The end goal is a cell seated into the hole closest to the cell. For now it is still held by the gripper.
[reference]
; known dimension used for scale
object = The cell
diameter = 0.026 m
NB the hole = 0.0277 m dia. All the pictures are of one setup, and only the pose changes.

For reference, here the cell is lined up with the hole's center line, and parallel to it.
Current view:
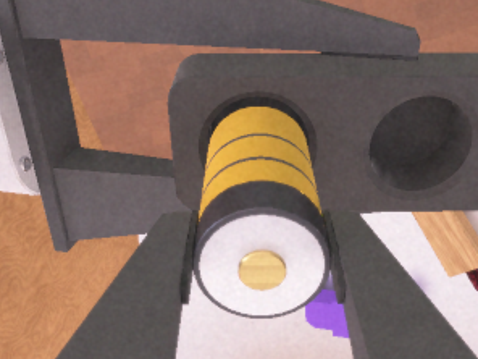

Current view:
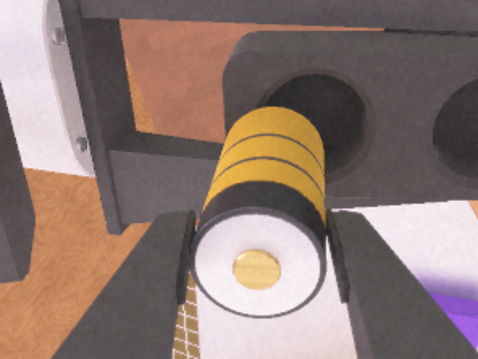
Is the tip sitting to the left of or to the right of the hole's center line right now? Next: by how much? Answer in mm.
9.8 mm left

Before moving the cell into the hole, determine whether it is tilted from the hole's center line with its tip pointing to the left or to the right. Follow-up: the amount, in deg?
0.0°

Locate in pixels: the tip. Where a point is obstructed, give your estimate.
x=273, y=154

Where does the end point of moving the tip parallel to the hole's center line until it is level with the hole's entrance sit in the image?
x=273, y=152

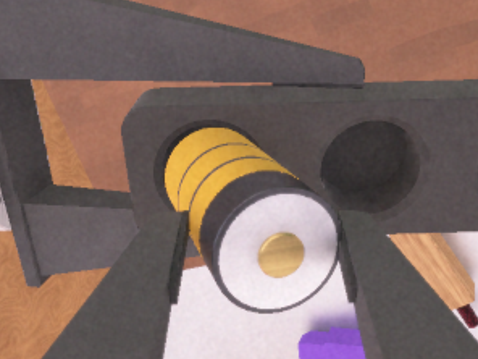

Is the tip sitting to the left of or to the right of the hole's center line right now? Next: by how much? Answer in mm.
0.6 mm right

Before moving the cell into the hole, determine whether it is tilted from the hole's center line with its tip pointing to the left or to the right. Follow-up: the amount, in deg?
16.6° left

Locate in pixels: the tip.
x=213, y=176

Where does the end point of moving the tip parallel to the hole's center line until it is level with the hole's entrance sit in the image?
x=214, y=169

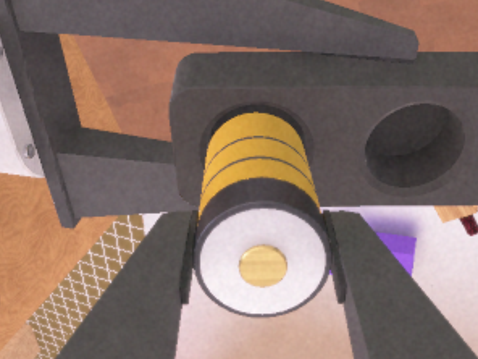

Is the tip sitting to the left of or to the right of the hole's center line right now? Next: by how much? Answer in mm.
0.3 mm left

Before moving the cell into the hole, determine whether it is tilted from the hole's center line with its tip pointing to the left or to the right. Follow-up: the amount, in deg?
1.0° left

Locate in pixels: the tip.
x=255, y=160

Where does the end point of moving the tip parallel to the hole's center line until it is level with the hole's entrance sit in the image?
x=255, y=146

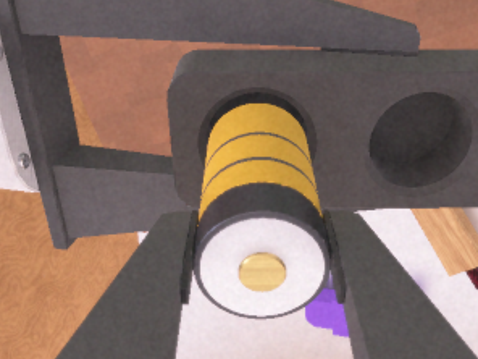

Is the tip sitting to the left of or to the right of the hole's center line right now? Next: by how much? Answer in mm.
0.0 mm

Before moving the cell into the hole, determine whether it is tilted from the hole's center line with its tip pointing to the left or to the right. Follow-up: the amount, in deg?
0.2° left

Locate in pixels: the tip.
x=257, y=150

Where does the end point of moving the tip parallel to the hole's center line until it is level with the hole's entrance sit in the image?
x=257, y=146

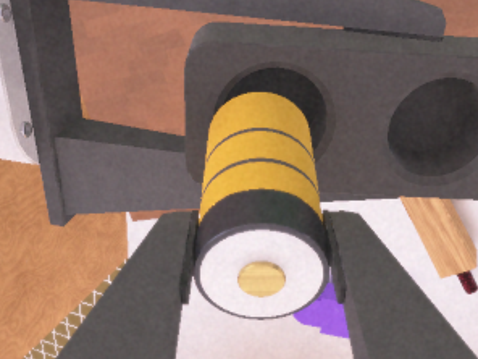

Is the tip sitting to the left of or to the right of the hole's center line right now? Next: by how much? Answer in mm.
4.2 mm left

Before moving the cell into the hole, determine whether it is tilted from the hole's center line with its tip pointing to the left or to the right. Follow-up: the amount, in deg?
1.0° right

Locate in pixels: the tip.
x=259, y=138

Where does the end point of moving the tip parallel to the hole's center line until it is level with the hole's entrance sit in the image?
x=259, y=135

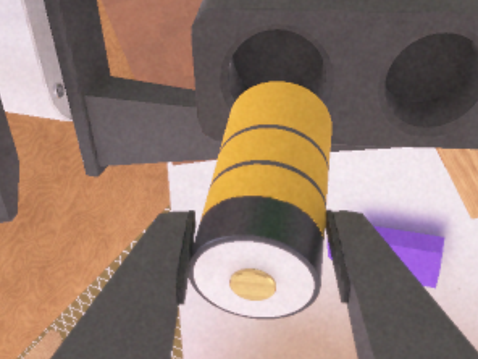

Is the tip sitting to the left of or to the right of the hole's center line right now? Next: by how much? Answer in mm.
1.6 mm right

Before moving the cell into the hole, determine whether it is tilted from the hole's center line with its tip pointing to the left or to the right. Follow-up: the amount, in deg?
4.3° right

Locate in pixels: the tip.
x=280, y=126

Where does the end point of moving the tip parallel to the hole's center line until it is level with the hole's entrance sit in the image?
x=281, y=90

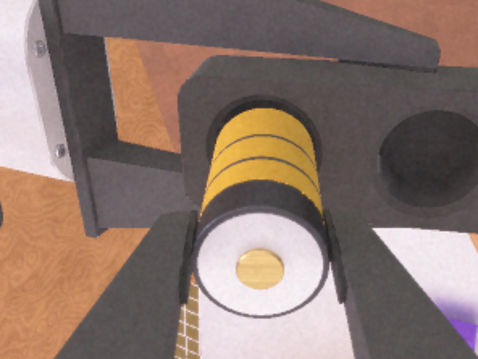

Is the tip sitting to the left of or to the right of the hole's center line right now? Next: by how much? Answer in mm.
0.4 mm right

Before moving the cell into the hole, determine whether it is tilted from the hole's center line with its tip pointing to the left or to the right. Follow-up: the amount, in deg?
7.5° left

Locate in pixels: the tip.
x=264, y=155

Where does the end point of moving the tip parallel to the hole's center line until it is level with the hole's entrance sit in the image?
x=265, y=151
